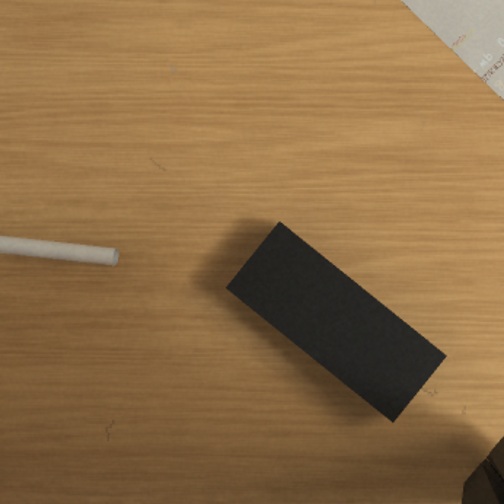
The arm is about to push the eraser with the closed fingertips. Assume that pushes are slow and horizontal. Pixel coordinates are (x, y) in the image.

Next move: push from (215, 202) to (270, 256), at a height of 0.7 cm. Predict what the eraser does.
It slides along with almost no turn.
